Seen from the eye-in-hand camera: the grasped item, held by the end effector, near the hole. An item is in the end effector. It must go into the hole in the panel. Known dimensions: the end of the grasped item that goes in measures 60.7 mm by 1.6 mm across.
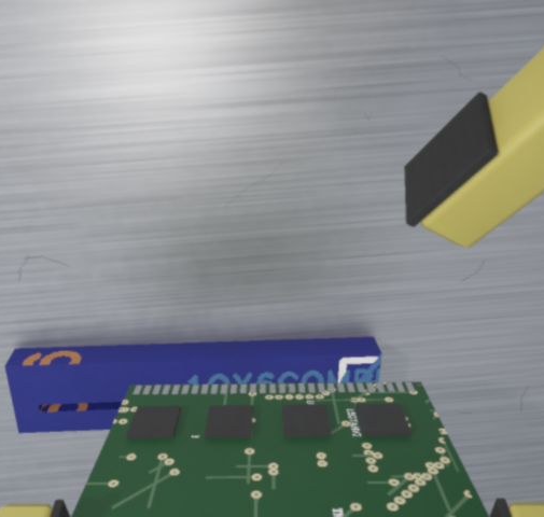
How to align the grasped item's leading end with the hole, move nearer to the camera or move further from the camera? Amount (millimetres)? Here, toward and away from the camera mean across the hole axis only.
13 mm further
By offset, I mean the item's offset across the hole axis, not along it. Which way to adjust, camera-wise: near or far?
Far.
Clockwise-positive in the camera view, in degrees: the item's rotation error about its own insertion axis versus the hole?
-2°
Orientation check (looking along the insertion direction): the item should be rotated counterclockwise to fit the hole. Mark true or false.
False
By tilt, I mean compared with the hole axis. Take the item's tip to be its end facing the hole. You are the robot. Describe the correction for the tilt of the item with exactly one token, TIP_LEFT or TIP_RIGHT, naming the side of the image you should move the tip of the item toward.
TIP_LEFT
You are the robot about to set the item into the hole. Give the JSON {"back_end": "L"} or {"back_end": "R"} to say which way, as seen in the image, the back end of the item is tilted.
{"back_end": "L"}
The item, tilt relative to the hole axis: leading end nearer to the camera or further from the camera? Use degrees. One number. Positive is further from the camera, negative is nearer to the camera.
6
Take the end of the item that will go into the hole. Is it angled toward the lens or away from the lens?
Away from the lens
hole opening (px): [170, 403]
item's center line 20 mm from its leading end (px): [275, 444]
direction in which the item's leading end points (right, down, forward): [0.03, -0.30, 0.95]
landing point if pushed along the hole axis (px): [268, 353]
